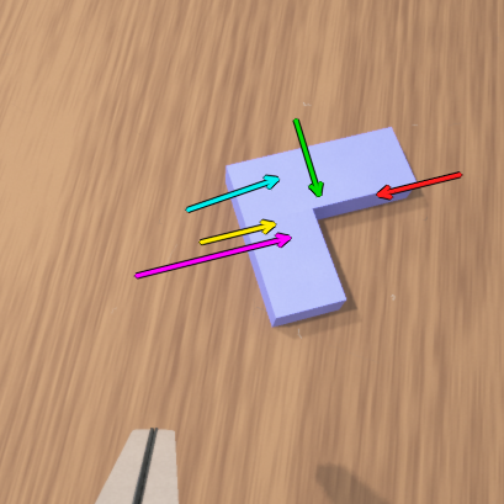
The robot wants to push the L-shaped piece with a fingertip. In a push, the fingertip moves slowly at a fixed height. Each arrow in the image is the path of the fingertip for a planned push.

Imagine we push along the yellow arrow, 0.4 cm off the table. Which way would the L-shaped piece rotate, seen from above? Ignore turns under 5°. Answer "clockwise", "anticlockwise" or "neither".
neither
